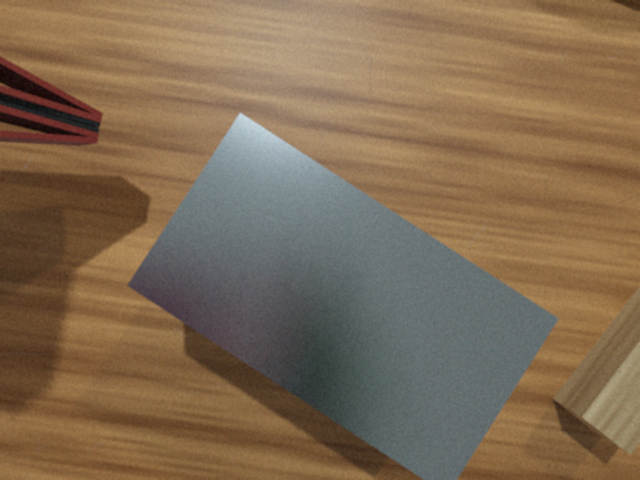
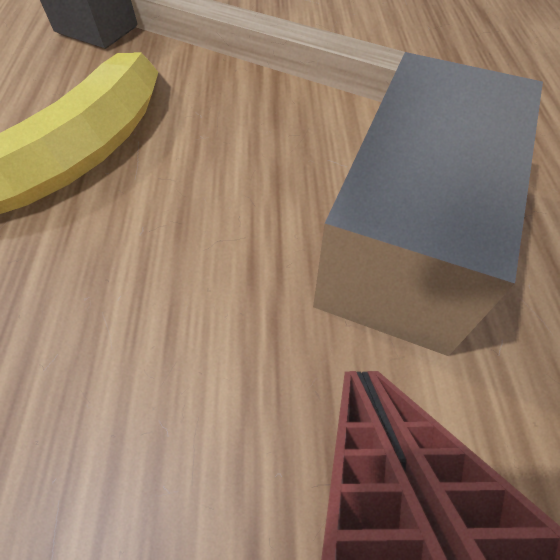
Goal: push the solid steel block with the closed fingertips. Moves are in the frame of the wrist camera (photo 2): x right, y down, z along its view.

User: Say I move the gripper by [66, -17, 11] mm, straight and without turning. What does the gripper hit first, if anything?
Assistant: Nothing

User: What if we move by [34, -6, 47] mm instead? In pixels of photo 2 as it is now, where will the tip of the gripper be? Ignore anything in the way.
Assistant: [420, 350]

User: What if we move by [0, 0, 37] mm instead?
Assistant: [341, 370]
